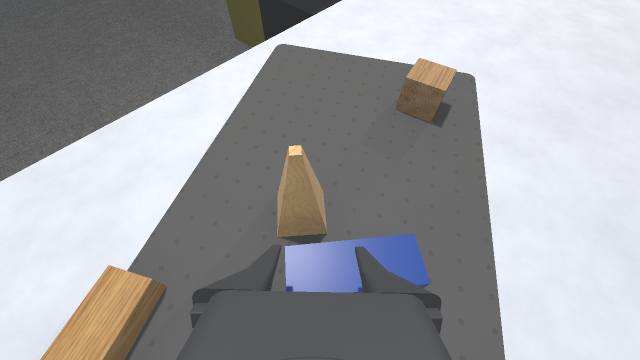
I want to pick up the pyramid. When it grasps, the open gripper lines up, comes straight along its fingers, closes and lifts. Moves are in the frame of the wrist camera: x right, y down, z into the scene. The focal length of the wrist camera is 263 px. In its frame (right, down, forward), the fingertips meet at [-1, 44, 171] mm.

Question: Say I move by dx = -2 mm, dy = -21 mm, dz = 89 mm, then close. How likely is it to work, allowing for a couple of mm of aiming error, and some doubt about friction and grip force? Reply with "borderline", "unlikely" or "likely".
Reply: unlikely
